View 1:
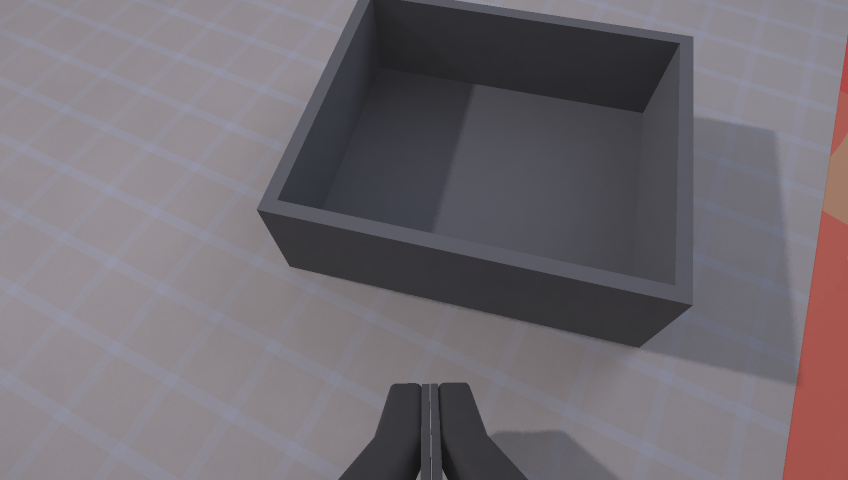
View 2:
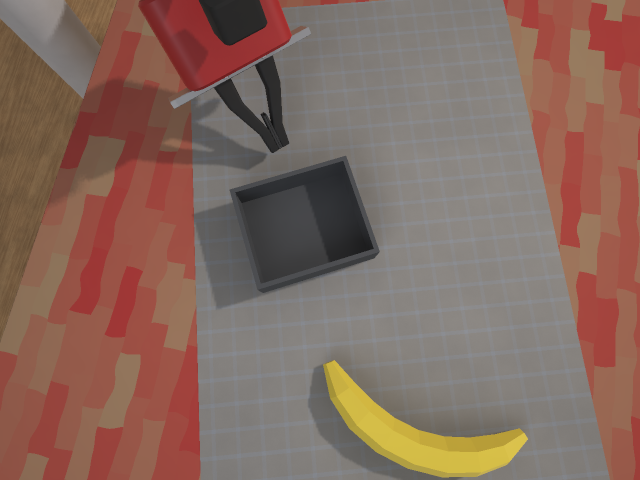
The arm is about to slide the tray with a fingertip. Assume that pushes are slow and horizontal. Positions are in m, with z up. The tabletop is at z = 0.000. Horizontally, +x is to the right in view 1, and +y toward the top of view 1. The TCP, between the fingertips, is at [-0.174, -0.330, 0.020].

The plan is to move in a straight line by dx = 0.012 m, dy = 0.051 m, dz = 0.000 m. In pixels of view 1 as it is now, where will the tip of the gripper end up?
[472, 215]

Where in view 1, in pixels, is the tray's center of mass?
[488, 162]

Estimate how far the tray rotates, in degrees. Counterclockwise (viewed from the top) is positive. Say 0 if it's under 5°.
0
